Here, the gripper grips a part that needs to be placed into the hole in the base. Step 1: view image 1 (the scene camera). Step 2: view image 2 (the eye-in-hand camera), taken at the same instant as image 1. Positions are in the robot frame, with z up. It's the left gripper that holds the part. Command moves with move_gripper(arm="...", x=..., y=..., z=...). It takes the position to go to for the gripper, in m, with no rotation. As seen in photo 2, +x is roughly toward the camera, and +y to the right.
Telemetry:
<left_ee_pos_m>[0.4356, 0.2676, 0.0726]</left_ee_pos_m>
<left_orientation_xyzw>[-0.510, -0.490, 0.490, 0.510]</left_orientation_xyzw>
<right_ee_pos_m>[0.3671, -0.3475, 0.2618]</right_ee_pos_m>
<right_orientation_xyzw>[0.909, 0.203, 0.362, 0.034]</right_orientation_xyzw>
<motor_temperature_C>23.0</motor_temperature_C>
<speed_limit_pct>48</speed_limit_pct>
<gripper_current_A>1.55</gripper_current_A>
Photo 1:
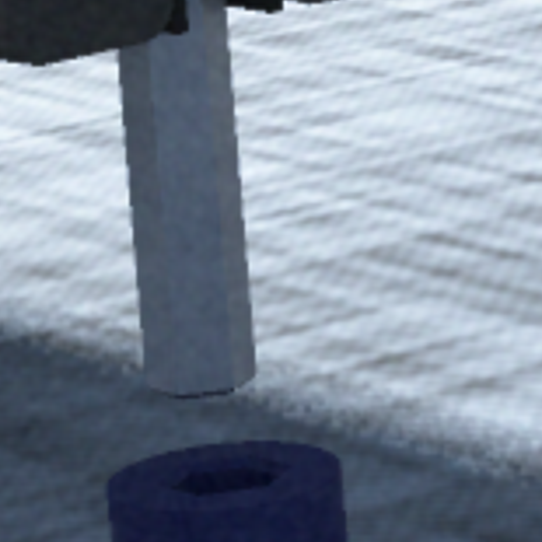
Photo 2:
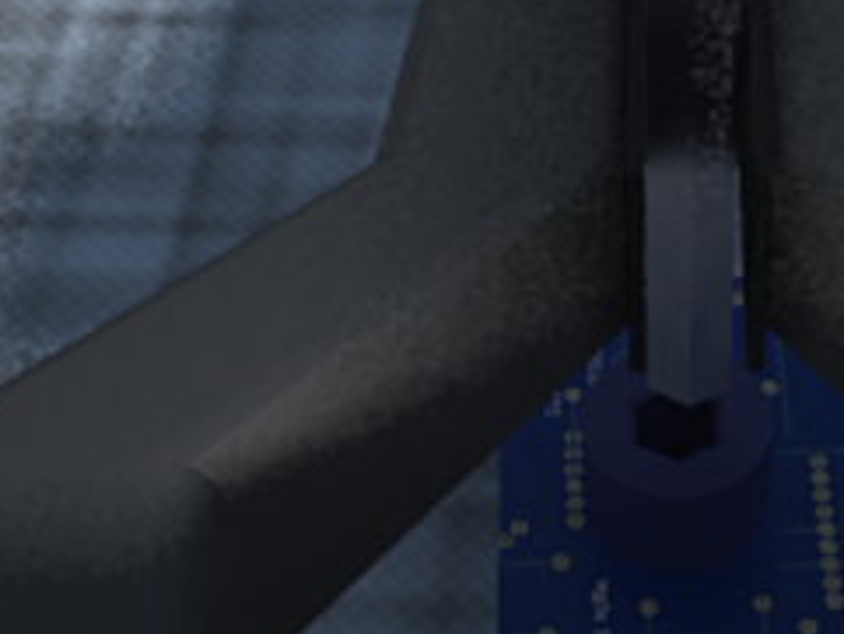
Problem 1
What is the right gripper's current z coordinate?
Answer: 0.2618
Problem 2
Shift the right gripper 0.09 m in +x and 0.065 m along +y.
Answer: move_gripper(arm="right", x=0.4571, y=-0.2825, z=0.2618)
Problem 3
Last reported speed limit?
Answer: 48%
